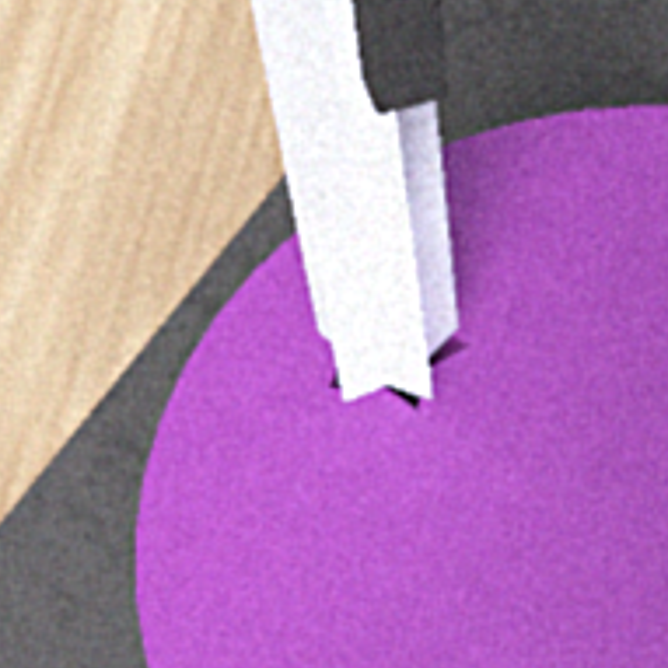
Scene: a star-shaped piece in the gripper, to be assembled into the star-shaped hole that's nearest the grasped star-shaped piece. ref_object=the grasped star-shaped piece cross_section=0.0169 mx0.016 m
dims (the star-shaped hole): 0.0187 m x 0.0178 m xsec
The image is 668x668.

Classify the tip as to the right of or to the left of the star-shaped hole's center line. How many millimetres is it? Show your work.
Tip at (388, 351), star-shaped hole at (392, 347)
Gap along the axis ≈ 0.6 mm
Pushed straight in, it lands at (389, 354)
Its miss has a component of 4.2 px left
Scale that way ≈ 8.17 px/mm
Offset = 4.2 / 8.17 = 0.5 mm
Answer: left, 0.5 mm
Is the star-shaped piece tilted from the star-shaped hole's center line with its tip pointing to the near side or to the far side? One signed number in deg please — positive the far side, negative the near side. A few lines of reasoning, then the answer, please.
If it were straight, the star-shaped piece would be seen about 34° from end-on
It's seen about 30° from end-on
Its top leans 34 - 30 = 4° to the near side, so its tip points to the far side
Answer: 4
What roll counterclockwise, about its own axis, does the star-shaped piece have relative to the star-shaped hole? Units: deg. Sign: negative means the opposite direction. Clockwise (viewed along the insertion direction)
18
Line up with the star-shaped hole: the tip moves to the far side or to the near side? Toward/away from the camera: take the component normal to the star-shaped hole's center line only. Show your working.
Tip at (388, 351), star-shaped hole at (392, 347)
Gap along the axis ≈ 0.6 mm
Pushed straight in, it lands at (389, 354)
Its miss has a component of 6.1 px to the near side
Scale that way ≈ 6.78 px/mm
Offset = 6.1 / 6.78 = 0.9 mm
Answer: far side
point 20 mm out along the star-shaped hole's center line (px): (379, 250)
